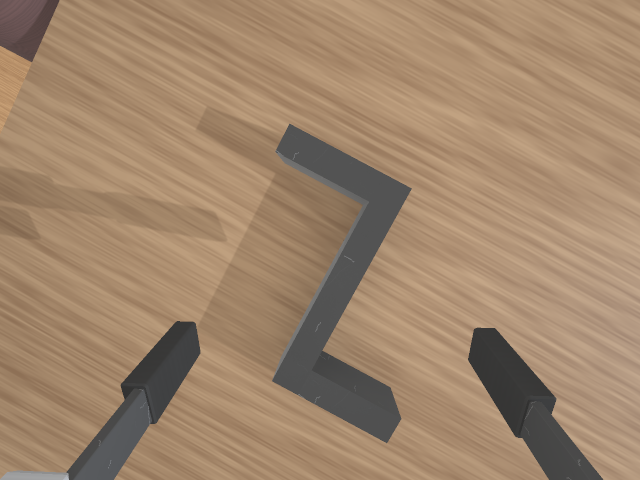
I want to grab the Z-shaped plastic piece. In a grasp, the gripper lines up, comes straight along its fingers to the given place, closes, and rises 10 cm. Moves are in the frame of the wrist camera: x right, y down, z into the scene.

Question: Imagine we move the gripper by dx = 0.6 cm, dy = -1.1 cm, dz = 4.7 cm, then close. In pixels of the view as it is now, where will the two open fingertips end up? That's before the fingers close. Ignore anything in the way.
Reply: (244, 289) and (436, 292)

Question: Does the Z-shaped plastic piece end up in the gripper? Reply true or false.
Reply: true
